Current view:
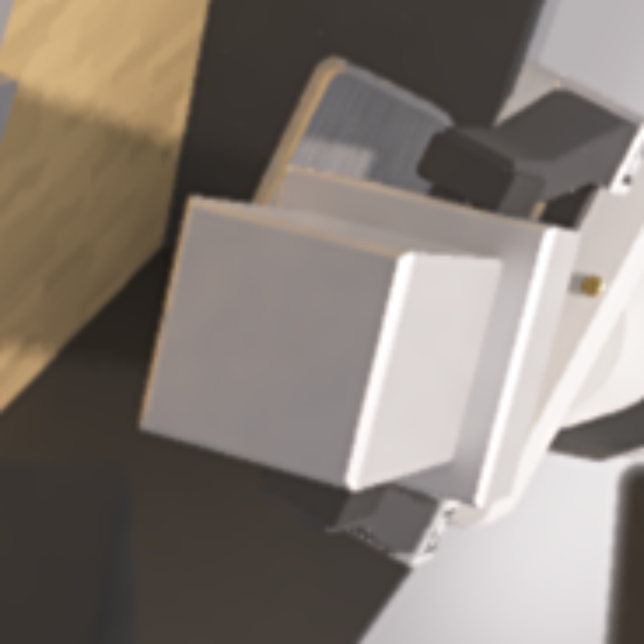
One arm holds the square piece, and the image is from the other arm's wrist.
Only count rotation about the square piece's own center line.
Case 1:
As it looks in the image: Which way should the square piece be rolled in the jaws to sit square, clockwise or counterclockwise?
Clockwise

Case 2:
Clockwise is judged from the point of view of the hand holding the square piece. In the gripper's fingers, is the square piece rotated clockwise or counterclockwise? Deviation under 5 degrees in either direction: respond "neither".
Clockwise

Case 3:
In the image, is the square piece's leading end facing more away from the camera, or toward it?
Toward
